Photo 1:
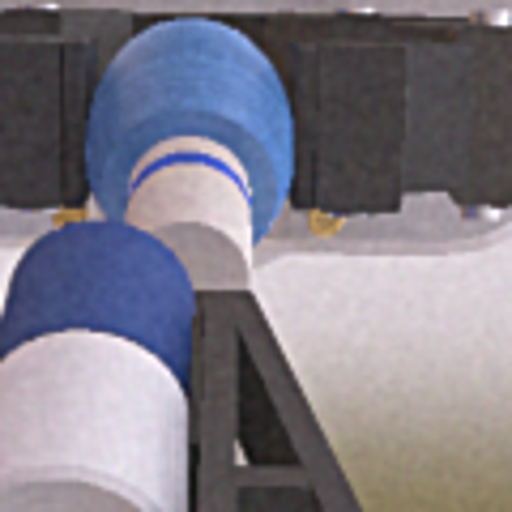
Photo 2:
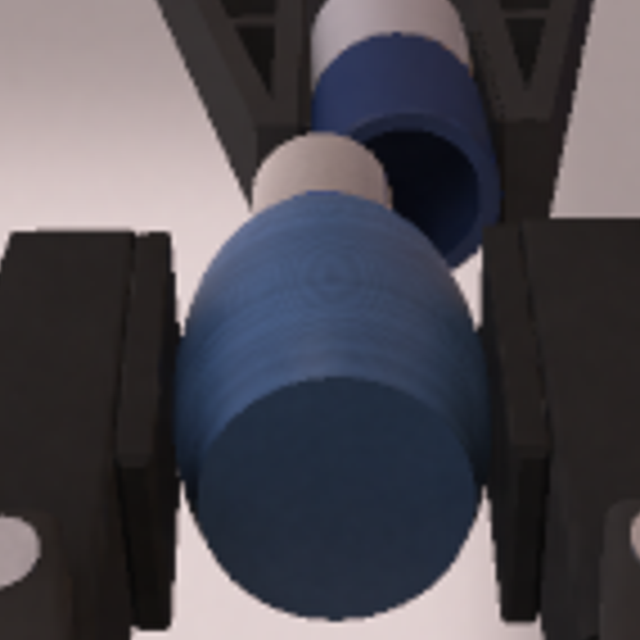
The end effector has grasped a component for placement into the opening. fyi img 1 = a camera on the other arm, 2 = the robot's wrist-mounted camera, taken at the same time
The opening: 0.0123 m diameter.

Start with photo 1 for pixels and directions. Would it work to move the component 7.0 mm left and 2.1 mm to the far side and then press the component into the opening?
Yes. It's already straight, so go ahead.
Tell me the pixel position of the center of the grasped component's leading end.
[187, 279]
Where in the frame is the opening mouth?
[101, 304]
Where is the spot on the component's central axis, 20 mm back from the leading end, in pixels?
[189, 185]
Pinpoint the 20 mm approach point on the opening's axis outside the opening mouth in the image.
[115, 207]
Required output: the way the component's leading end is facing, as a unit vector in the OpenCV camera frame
[0.00, 0.51, -0.86]
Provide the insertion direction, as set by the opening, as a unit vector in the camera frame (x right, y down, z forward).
[-0.01, 0.51, -0.86]
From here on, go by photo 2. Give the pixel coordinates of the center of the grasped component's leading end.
[320, 194]
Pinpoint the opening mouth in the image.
[406, 198]
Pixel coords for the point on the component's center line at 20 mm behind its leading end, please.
[326, 309]
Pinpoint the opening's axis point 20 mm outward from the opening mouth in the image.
[421, 311]
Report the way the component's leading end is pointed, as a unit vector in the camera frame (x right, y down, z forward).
[-0.01, -0.30, 0.95]
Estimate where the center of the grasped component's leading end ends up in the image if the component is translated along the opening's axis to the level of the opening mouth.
[320, 184]
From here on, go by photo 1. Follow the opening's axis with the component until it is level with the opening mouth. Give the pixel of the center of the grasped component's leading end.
[186, 290]
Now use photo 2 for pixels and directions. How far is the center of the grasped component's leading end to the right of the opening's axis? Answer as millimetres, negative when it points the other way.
-7.0
